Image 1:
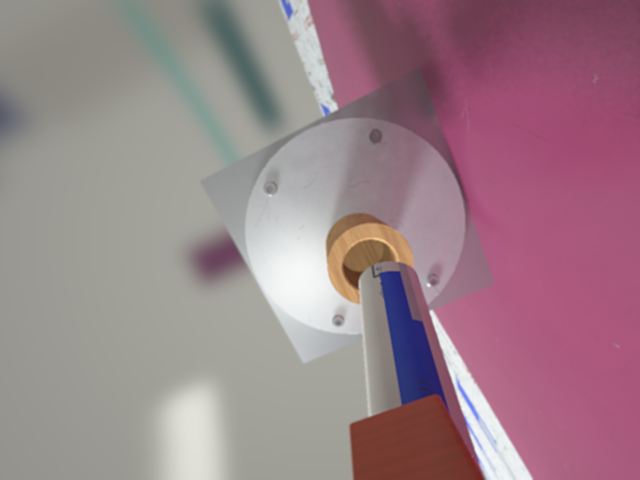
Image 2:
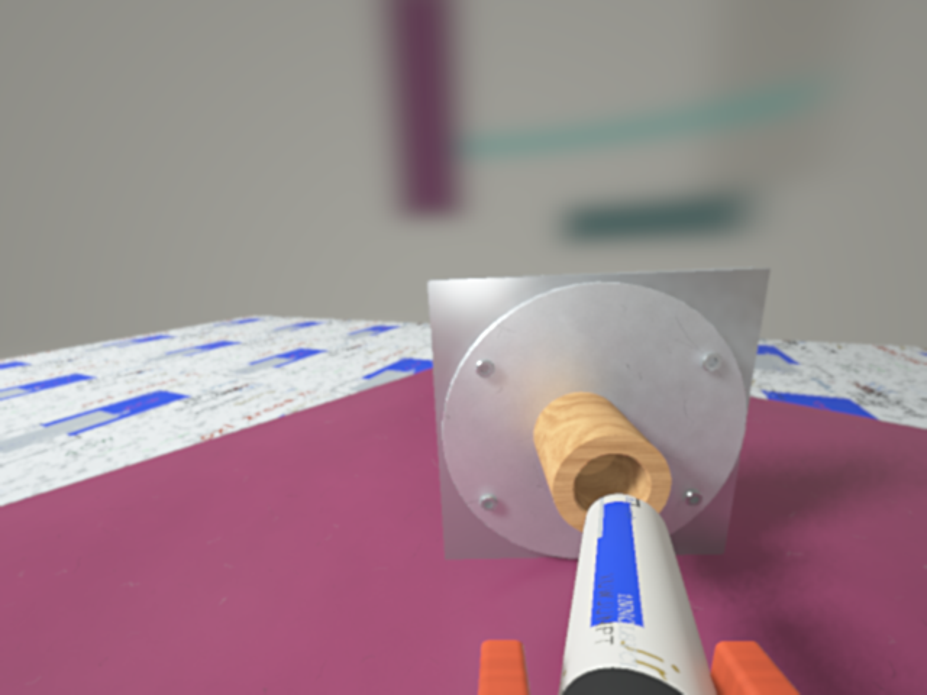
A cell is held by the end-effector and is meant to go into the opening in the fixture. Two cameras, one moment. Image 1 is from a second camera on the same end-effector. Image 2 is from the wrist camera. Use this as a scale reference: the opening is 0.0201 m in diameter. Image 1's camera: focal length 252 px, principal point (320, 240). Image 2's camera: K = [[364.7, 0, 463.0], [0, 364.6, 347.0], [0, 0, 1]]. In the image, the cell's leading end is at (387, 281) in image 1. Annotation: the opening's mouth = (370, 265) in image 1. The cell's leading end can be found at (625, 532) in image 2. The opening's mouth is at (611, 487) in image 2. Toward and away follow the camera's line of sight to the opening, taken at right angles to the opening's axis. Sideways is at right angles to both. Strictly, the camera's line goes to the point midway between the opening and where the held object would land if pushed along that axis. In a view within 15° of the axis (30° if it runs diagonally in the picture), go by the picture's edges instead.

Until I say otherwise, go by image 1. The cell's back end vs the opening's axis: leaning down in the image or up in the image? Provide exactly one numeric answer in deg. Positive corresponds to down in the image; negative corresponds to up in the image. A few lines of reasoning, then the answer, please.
Leading end at (387, 281)
30 mm back along its center line: (407, 381)
If it were straight, that would be at (426, 338)
The difference has a component of 51.9 px down in the image
At about 4.08 px/mm, that's 51.9 / 4.08 = 12.7 mm
Its back end leans asin(12.7 / 30) = 25° that way, so its leading end points up in the image
So: 25

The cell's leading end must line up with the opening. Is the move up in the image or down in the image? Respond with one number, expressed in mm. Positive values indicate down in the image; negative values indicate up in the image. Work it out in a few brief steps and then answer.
Leading end at (387, 281), opening at (370, 265)
Gap along the axis ≈ 13.7 mm
Pushed straight in, it lands at (378, 267)
Its miss has a component of 1.4 px down in the image
Scale that way ≈ 2.57 px/mm
Offset = 1.4 / 2.57 = 0.5 mm
So: -0.5

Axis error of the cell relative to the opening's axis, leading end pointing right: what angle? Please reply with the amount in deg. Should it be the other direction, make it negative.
4

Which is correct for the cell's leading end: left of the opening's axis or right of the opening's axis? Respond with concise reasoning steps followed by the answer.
Leading end at (387, 281), opening at (370, 265)
Gap along the axis ≈ 13.7 mm
Pushed straight in, it lands at (378, 267)
Its miss has a component of 8.0 px right
Scale that way ≈ 2.7 px/mm
Offset = 8.0 / 2.7 = 3.0 mm
So: right
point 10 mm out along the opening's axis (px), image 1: (376, 275)
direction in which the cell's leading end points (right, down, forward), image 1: [0.06, -0.62, 0.79]
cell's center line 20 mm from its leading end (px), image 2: (628, 582)
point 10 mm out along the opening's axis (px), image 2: (626, 512)
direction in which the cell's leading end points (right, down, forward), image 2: [0.38, 0.00, 0.93]
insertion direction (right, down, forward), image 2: [0.02, -0.24, 0.97]
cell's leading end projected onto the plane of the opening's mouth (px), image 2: (604, 495)

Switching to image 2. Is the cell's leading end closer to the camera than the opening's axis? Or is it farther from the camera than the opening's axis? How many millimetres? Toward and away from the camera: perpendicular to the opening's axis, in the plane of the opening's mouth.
1.3 mm farther

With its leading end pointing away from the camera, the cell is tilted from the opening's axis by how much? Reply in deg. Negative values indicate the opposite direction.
23

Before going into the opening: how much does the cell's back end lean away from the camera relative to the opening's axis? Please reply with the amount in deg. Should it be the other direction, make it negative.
-23
